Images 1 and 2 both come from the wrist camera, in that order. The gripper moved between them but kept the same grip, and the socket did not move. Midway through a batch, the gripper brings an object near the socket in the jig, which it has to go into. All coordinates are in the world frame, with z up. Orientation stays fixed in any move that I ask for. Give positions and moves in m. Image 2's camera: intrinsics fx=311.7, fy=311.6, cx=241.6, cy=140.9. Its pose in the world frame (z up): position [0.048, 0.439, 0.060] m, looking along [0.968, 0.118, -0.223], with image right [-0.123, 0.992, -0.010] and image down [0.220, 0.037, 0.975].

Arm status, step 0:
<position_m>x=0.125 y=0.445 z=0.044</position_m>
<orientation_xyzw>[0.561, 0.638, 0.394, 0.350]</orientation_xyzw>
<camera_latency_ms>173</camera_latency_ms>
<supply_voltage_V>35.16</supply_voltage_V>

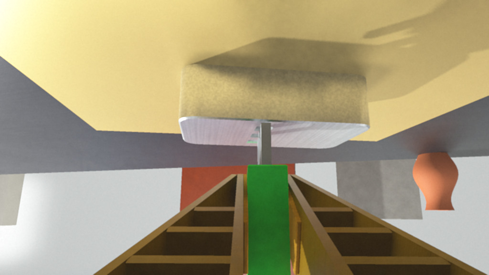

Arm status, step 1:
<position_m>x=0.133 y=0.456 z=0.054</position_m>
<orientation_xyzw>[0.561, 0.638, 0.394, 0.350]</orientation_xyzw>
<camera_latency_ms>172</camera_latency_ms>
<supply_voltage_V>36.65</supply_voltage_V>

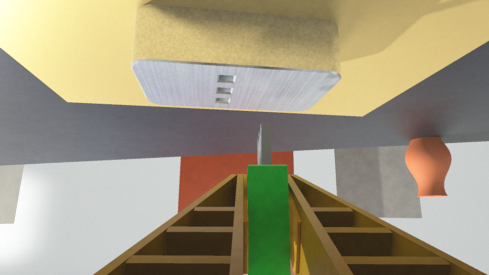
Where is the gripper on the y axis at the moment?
0.456 m
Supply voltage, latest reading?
36.65 V
